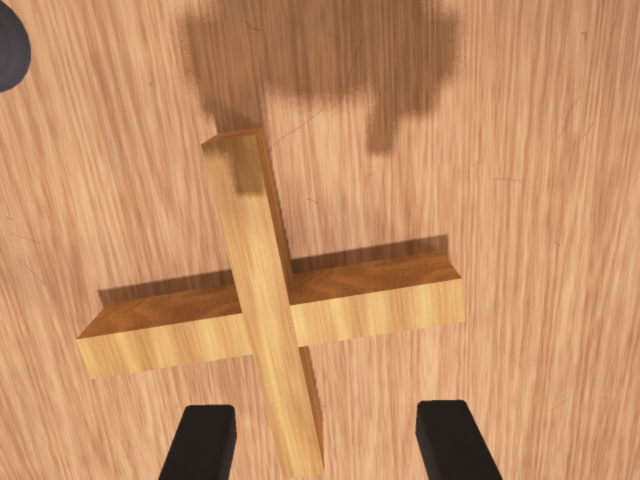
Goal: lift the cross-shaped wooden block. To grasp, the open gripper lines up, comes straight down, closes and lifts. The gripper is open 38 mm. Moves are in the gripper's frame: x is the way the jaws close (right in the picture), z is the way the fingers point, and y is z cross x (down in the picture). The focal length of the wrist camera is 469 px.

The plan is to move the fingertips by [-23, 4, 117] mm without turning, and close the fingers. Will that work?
Yes

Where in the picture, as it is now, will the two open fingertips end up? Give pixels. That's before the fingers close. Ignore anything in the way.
[225, 247] and [309, 246]

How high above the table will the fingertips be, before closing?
16 mm

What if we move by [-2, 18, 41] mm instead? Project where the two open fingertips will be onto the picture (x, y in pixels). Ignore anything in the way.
[255, 373] and [377, 371]

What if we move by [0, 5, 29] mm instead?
[254, 358] and [391, 355]

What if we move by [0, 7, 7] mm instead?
[243, 422] and [406, 418]

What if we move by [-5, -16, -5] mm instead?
[201, 369] and [398, 365]

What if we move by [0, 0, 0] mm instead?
[237, 417] and [414, 414]

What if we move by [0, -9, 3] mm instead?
[237, 373] and [415, 370]

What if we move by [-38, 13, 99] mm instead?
[183, 284] and [273, 282]

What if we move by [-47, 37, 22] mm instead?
[89, 474] and [224, 471]
